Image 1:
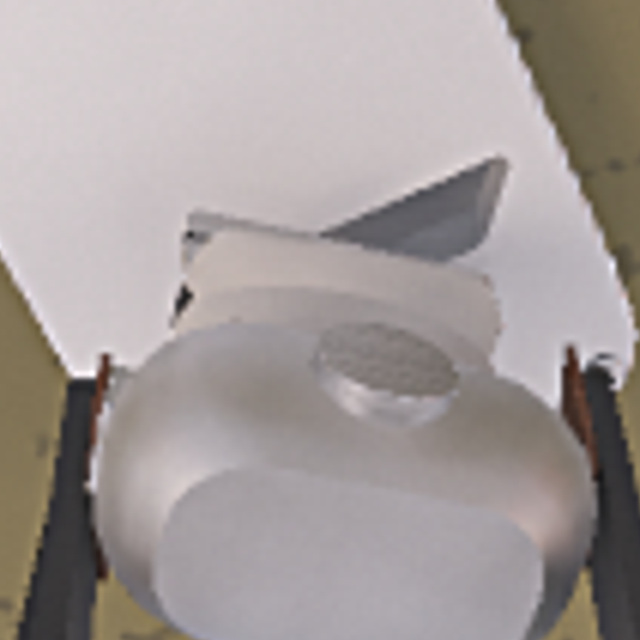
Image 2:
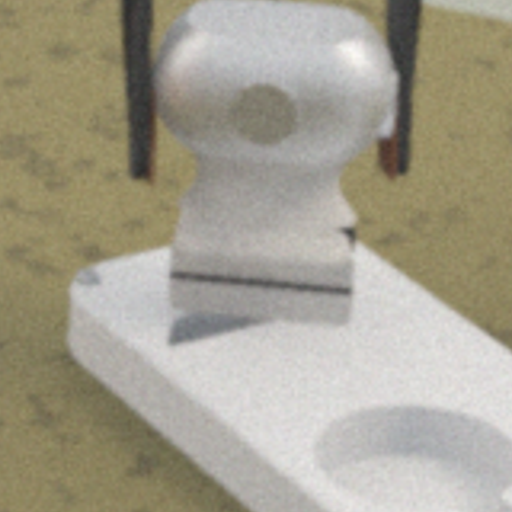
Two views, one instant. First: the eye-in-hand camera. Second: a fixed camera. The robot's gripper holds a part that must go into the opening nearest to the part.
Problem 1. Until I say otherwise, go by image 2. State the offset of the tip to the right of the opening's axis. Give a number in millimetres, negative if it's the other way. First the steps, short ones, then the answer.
Tip at [261, 309], opening at [239, 316]
Gap along the axis ≈ 0.3 mm
Pushed straight in, it lands at [261, 310]
Its miss has a component of 20.9 px to the right
Scale that way ≈ 5.55 px/mm
Offset = 20.9 / 5.55 = 3.8 mm
Final answer: +3.8

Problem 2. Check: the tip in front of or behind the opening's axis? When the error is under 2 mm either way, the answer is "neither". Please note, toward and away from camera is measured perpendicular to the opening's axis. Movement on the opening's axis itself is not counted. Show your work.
Image 2: tip at [261, 309], opening at [239, 316]
Image 1: tip at [332, 270], opening at [371, 252]
Let g be the gap along the axis, d the offset away from image 2's camera, and s the offset to the right in image 2
s ≈ 3.8 mm
In image 2 it looks 1.4 mm out along the axis: 0.89 g + 0.46 d = 1.4
In image 1 it looks 1.5 mm out along the axis: 0.44 g + 0.87 d - 0.22 s = 1.5
Solving: g = 0.3 mm, d = 2.6 mm
Final answer: behind

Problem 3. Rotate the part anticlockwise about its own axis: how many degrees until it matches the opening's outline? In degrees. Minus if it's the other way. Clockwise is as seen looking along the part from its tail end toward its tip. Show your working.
Across its tip, its midline runs from [176, 301] to [345, 317]
Matched to the opening, that would run from [188, 327] to [332, 291]
So it's rolled about 39° clockwise
Final answer: +39

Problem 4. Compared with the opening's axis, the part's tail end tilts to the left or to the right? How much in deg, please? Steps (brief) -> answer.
Tip at [261, 309]
50 mm back along its center line: [274, 53]
If it were straight, that would be at [274, 53]
The difference has a component of 0.0 px to the left
At about 5.66 px/mm, that's 0.0 / 5.66 = 0.0 mm
Its tail end leans asin(0.0 / 50) = 0° that way
Final answer: 0 degrees
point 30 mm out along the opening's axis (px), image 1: [385, 395]
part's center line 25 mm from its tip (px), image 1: [339, 388]
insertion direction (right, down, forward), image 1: [0.00, -0.29, 0.96]
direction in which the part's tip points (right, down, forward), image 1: [0.00, -0.29, 0.96]
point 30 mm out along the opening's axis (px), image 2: [247, 163]
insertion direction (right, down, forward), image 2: [-0.05, 0.96, 0.28]
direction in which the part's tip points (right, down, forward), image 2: [-0.05, 0.96, 0.28]
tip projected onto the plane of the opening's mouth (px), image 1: [332, 269]

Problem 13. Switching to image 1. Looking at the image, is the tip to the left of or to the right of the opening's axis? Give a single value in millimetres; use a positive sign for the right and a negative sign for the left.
-4.2

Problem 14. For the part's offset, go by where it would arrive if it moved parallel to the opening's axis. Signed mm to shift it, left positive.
-4.2 mm
